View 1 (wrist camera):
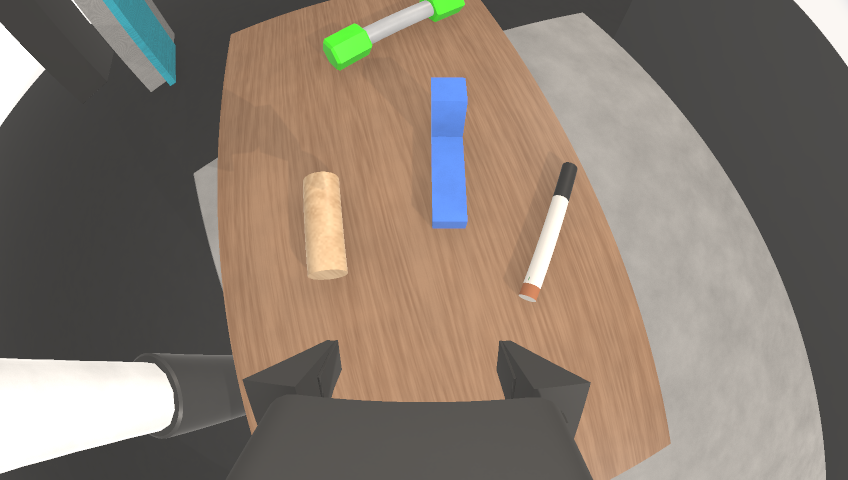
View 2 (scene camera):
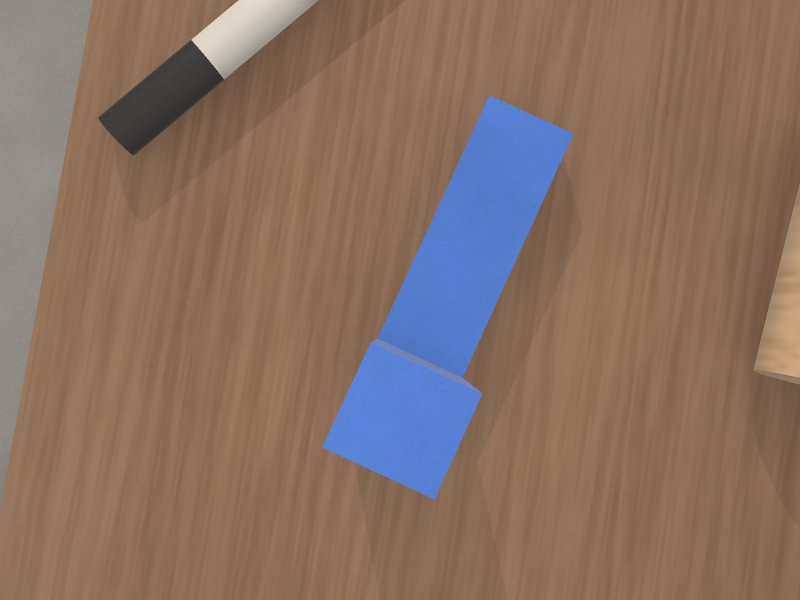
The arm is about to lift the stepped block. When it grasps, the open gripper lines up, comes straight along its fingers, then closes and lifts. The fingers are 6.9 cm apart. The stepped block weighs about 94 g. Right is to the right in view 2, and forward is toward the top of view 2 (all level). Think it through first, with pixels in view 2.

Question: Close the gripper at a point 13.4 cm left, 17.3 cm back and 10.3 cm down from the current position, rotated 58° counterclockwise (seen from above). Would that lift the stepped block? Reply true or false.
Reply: Open fingertips: (212, 447) and (409, 318)
Their height above the table: 3.5 cm
Way in: clear.
The fingers overlap it by 1.2 cm from their tips.
They only catch its edge, so the first finger pushes it aside.
Answer: false
